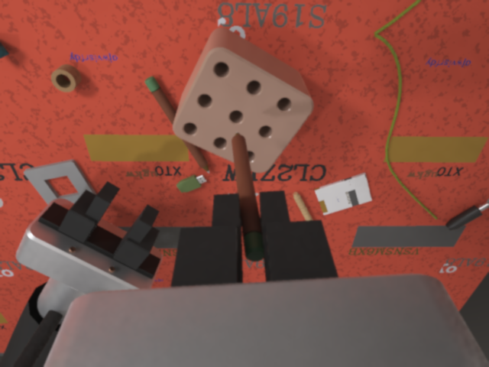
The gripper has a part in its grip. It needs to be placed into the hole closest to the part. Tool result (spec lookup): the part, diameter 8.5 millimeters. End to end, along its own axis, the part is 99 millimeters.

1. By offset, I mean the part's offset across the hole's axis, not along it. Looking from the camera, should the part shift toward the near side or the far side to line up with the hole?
Far side
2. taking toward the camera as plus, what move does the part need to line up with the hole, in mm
-1.4 mm
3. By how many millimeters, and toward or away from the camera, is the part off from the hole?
1.4 mm toward the camera.
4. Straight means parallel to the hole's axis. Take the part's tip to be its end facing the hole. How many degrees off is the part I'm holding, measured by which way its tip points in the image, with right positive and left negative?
-3.7°
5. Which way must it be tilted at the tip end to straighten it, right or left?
right
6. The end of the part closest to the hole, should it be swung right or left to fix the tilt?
It should be swung right.
